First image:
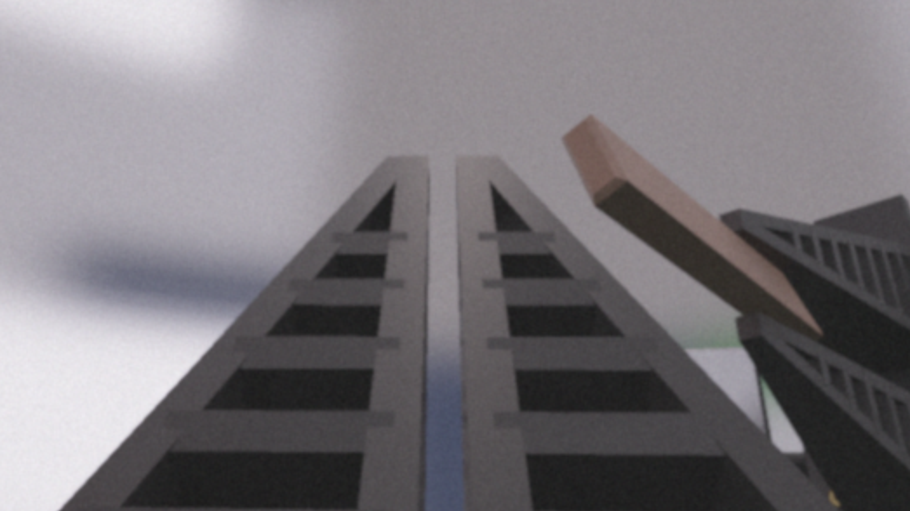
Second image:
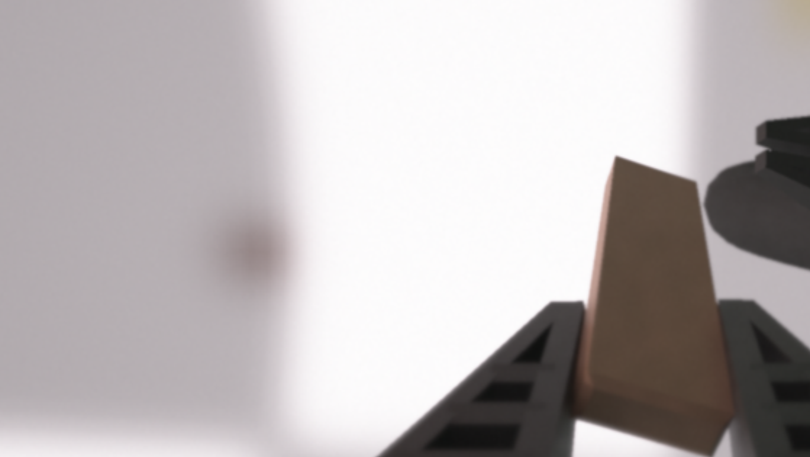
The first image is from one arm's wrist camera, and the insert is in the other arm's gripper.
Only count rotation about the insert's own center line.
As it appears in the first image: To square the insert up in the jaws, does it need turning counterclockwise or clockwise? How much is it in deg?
clockwise, 20.0°
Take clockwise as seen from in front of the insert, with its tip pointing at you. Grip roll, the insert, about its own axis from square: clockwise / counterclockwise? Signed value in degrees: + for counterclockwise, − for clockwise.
+20.0
